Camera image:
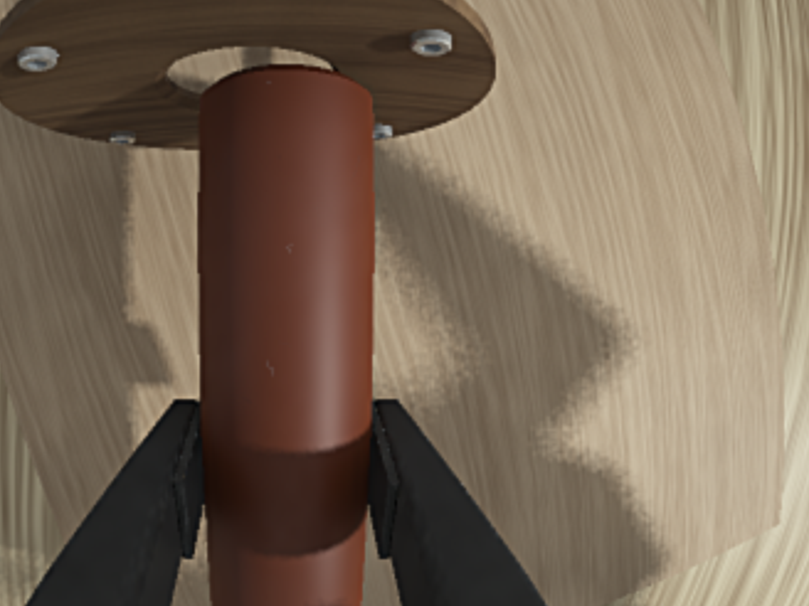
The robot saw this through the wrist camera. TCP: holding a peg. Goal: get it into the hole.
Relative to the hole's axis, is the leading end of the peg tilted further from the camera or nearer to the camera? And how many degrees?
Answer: 0°
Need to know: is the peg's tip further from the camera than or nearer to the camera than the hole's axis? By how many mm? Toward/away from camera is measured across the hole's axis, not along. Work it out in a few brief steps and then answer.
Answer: Leading end at [286, 92], hole at [250, 86]
Gap along the axis ≈ 2.4 mm
Pushed straight in, it lands at [286, 81]
Its miss has a component of 4.7 px nearer to the camera
Scale that way ≈ 1.93 px/mm
Offset = 4.7 / 1.93 = 2.4 mm
=> 2.4 mm nearer
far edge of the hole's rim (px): [252, 112]
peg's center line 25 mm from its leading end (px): [286, 220]
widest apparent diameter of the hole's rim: 169 px
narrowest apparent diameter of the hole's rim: 60 px
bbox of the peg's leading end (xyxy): [211, 64, 361, 115]
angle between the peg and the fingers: 75°
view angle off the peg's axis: 68°
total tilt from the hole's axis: 0°
